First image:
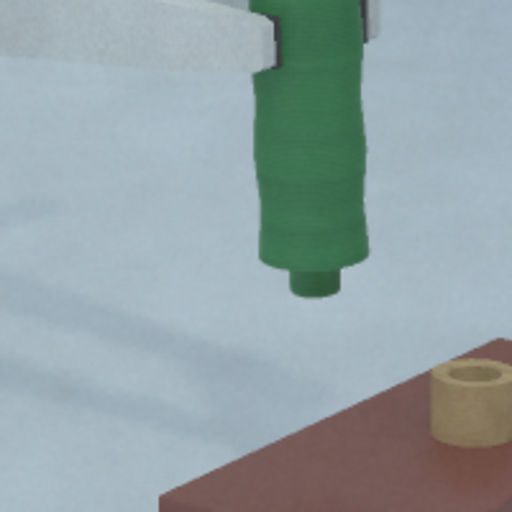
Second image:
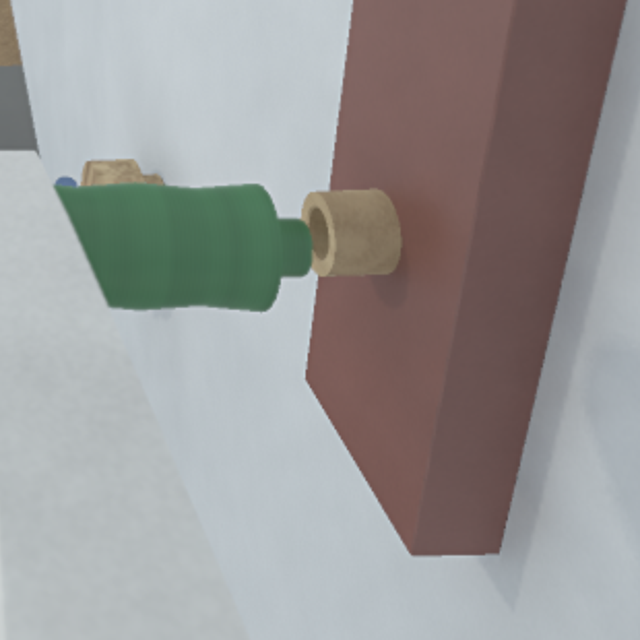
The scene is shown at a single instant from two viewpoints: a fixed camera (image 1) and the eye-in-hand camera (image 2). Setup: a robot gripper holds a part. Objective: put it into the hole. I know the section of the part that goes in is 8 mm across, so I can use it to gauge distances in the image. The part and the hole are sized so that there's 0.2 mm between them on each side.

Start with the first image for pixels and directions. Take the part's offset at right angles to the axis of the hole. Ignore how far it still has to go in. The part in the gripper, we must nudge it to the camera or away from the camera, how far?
To the camera, 3 mm.
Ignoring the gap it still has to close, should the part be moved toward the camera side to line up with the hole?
Yes
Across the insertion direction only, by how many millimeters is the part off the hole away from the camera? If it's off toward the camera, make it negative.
+3 mm
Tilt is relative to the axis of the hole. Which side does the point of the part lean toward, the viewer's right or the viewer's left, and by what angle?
The viewer's right, 2.0°
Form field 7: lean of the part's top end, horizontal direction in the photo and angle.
Left, 2.0°
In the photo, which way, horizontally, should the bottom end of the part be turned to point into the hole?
Left
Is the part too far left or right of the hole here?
left
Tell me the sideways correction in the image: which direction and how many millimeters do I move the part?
Right, 25 mm
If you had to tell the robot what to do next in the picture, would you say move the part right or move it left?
I'd say move it right.
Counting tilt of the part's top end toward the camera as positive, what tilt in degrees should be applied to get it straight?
-2.6°
